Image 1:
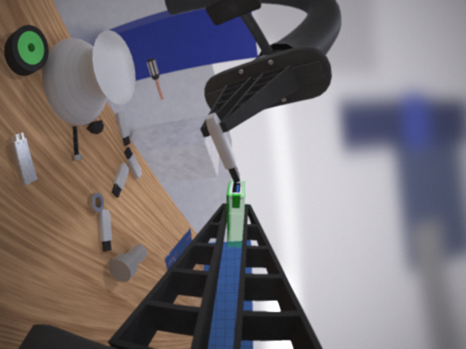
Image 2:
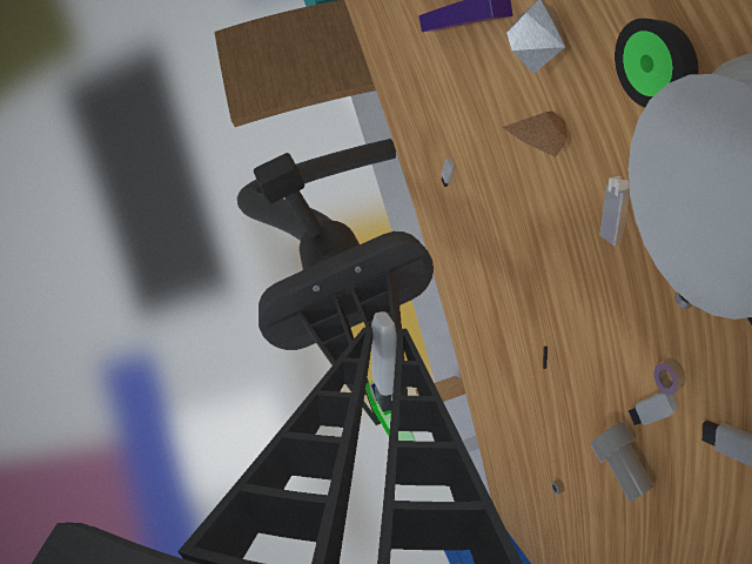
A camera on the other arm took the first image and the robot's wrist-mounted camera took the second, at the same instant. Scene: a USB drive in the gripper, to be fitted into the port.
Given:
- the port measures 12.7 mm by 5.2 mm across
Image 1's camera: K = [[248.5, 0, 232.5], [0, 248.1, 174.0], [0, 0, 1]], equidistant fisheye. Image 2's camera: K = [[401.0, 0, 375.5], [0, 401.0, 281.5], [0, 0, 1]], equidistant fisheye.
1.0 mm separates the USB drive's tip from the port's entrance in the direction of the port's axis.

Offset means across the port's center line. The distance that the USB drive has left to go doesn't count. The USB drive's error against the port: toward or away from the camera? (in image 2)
Toward
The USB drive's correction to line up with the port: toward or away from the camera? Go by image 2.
Away
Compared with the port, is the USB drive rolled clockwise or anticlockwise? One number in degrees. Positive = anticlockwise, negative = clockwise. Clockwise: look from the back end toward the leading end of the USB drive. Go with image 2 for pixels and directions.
5
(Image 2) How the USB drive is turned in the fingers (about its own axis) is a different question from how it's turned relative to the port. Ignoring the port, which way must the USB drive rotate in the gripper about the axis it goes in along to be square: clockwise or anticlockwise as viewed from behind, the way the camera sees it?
clockwise
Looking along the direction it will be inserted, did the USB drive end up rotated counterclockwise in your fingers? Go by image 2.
Yes
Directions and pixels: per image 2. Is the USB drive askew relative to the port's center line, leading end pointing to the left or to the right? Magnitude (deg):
left, 21 degrees
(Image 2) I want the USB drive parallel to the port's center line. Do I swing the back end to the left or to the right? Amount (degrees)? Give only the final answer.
left, 21 degrees
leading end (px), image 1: (237, 178)
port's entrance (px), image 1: (236, 187)
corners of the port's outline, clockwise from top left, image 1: (233, 182), (240, 183), (239, 192), (231, 192)
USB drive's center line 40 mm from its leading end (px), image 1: (214, 126)
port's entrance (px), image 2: (378, 390)
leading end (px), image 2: (383, 403)
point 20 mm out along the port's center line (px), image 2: (363, 363)
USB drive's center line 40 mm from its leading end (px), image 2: (384, 333)
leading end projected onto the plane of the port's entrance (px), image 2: (383, 404)
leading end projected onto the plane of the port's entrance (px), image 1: (237, 179)
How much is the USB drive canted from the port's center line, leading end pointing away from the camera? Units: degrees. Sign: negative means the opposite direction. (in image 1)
-1
